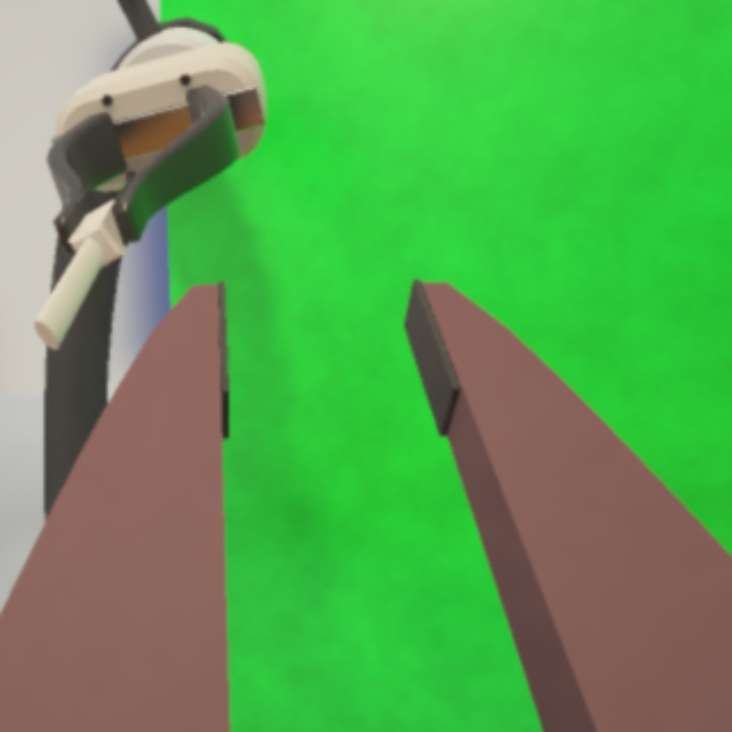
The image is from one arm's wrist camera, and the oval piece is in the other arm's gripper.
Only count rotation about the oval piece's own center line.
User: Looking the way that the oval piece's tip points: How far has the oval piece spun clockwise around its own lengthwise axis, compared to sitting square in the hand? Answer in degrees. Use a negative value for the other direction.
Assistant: 16

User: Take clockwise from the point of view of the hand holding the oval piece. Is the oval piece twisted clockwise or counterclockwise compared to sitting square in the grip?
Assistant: clockwise
